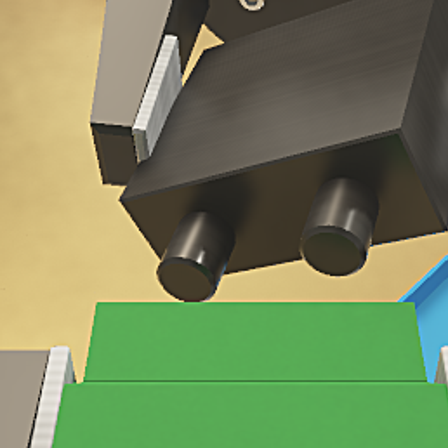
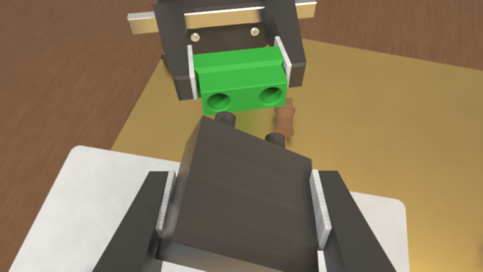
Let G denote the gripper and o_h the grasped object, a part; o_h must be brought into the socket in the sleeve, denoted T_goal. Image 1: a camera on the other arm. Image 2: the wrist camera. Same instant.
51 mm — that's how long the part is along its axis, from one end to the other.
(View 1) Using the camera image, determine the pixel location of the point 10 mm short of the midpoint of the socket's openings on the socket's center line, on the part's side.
(255, 277)
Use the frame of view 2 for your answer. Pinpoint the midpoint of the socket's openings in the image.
(245, 99)
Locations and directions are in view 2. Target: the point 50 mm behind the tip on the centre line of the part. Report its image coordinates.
(237, 265)
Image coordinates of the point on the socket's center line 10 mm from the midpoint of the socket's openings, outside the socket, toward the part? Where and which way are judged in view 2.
(249, 117)
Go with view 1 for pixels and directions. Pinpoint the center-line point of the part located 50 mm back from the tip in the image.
(334, 59)
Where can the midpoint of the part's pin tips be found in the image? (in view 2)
(251, 128)
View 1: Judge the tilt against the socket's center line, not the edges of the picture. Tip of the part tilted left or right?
Left
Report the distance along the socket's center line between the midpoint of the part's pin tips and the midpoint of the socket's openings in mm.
13.6 mm
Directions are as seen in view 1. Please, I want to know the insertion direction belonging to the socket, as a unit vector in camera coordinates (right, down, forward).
[0.00, 0.67, -0.74]
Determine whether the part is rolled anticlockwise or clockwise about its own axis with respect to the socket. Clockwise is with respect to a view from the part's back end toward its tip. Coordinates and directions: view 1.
Clockwise
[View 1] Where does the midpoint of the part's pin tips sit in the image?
(255, 269)
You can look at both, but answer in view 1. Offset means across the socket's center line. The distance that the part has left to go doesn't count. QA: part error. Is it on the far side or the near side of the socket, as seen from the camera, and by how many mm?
Far side, 2.1 mm
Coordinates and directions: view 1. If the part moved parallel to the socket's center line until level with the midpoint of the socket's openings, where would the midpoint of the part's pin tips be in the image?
(255, 352)
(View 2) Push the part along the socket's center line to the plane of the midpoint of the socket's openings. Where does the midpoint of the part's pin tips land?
(245, 103)
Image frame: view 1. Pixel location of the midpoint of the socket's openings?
(255, 339)
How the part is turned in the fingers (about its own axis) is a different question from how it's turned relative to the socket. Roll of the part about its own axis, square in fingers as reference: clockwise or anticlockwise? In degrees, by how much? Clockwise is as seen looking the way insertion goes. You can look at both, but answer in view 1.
Clockwise, 27°
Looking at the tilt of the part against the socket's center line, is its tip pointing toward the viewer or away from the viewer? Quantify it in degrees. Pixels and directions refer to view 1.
Away, 1°
